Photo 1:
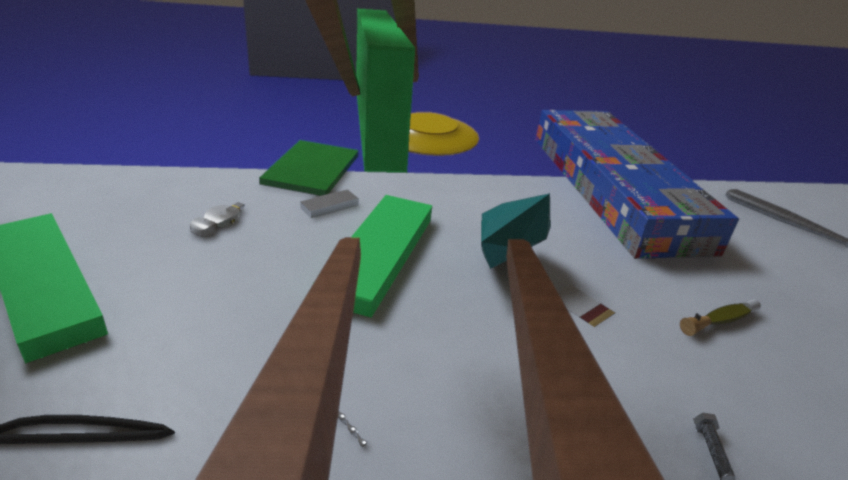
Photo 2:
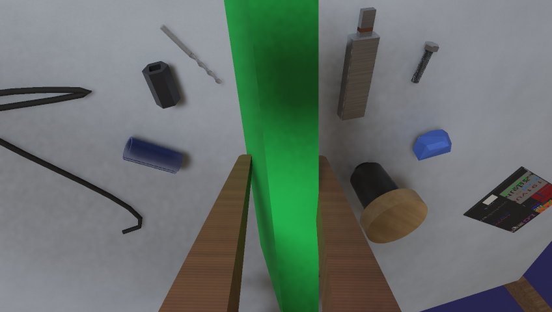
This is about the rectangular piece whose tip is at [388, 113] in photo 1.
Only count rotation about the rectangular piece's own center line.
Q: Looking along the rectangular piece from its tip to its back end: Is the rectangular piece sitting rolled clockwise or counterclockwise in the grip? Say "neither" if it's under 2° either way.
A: clockwise

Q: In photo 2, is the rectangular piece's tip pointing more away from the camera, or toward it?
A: away

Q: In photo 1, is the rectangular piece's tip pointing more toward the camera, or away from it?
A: toward

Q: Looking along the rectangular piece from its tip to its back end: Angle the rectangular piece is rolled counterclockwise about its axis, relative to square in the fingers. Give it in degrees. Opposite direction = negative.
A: -16.5
